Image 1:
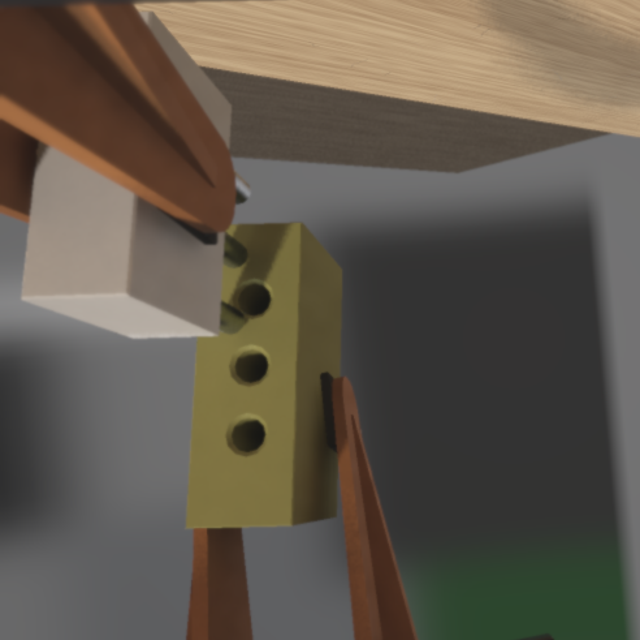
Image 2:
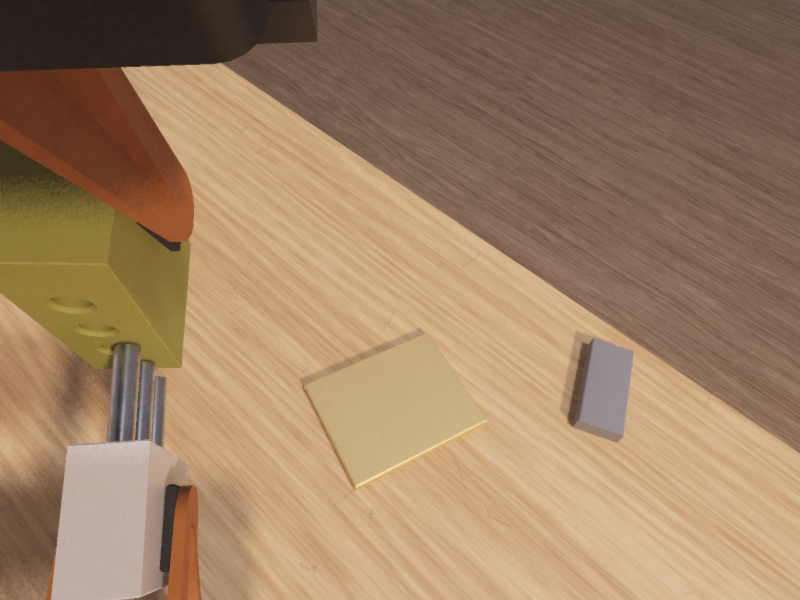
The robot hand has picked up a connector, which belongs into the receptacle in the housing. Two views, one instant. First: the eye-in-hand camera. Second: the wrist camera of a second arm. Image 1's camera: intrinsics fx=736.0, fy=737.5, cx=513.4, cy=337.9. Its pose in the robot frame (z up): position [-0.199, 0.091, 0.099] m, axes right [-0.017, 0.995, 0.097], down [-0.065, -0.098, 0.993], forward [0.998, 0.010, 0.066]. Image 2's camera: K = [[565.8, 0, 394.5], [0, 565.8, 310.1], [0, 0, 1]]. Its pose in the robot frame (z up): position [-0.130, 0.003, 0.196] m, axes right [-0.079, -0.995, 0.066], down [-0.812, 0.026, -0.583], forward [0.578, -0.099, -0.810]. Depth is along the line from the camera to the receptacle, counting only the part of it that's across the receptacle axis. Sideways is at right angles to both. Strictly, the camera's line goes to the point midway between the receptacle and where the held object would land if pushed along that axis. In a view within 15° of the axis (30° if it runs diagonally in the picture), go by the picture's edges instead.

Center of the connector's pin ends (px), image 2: [143, 364]
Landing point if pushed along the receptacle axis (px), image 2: [144, 360]
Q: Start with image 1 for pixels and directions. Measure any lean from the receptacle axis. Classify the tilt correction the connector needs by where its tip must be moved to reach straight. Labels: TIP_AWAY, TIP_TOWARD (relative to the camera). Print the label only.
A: TIP_AWAY
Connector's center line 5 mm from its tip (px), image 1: [222, 246]
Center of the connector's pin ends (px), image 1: [234, 255]
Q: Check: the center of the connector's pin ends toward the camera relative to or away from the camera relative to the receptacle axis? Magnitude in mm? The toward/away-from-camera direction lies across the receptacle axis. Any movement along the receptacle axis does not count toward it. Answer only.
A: 13 mm away
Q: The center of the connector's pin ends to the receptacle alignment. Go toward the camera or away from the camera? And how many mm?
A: 13 mm toward
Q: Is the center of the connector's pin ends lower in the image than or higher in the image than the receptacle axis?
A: Higher
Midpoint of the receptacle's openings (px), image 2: [96, 330]
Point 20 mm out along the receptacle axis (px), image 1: [201, 344]
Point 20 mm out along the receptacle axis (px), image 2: [81, 444]
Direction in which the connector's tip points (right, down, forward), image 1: [0.04, 0.19, 0.98]
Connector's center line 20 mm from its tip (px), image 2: [137, 461]
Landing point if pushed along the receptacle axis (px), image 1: [236, 257]
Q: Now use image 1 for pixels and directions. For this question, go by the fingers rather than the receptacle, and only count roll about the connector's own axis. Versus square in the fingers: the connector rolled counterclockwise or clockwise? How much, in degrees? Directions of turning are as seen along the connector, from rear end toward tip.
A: 0 degrees
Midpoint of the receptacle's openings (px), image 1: [250, 365]
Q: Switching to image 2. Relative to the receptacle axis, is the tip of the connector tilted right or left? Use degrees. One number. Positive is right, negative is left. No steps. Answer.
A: -2
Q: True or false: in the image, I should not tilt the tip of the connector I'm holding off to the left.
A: True
